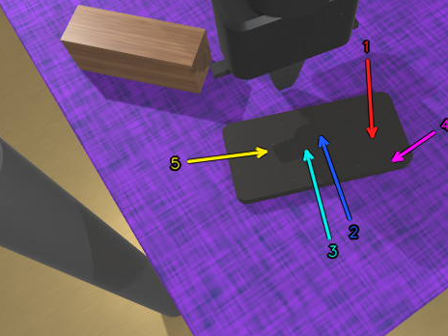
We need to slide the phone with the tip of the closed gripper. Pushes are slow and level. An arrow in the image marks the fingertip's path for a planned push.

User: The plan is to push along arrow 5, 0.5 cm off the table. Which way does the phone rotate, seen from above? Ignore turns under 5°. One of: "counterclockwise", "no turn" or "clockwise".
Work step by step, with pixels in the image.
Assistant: The push goes from [188, 161] to [265, 151].
In the image, it goes mostly right.
The center of mass is at [316, 145].
The push's line passes through the center of mass.
Pushing right, through the center of mass, slides it with almost no turn.
Answer: no turn
